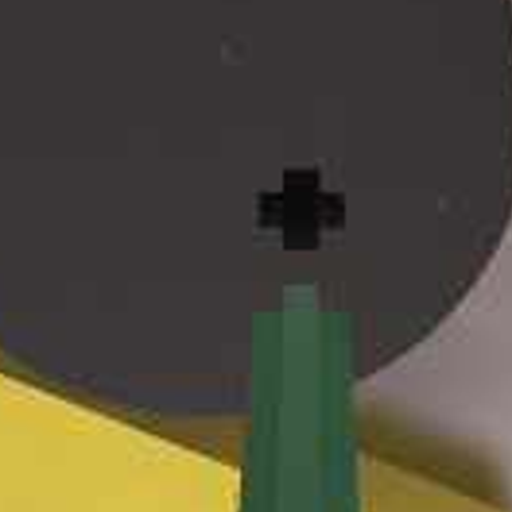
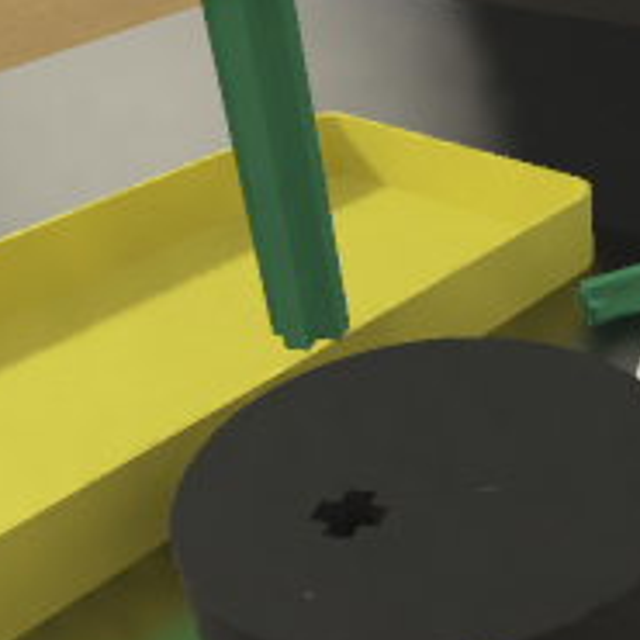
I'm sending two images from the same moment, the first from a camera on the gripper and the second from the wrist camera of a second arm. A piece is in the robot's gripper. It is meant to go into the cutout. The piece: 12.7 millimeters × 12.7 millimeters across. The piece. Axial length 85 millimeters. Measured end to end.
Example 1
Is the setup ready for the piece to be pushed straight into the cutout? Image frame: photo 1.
Yes. It's lined up and straight, so guide it straight in.
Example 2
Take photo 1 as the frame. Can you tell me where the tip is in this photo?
(301, 323)
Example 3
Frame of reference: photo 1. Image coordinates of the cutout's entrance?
(301, 210)
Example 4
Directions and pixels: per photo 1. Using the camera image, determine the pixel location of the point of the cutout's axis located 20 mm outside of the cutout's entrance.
(301, 259)
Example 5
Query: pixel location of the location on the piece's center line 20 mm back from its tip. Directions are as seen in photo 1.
(300, 395)
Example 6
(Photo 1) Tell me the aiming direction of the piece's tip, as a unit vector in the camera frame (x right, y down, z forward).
[-0.01, -0.44, 0.90]
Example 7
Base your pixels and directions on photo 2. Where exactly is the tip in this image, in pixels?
(312, 333)
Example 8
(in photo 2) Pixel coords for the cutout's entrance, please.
(349, 513)
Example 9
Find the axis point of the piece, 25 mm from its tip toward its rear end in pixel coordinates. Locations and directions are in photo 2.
(287, 202)
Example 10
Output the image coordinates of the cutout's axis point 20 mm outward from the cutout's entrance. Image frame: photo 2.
(333, 430)
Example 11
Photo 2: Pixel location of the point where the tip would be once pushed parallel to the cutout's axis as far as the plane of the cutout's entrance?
(348, 513)
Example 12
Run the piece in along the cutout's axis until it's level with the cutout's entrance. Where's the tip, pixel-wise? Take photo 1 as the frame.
(301, 212)
